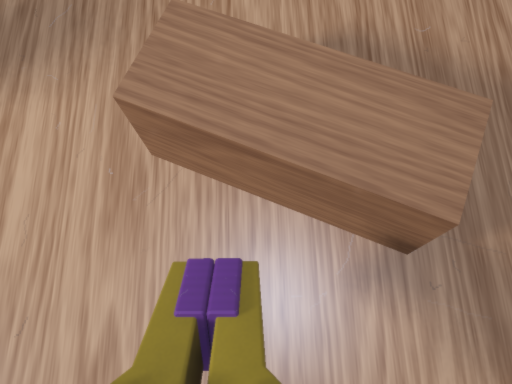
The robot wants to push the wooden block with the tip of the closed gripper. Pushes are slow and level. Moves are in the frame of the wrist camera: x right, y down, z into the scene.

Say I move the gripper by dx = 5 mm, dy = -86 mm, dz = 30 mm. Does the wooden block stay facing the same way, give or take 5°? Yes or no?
No

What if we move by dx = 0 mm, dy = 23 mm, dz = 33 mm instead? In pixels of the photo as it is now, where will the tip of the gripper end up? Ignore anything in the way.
(226, 328)

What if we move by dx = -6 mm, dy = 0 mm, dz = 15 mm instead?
(203, 275)
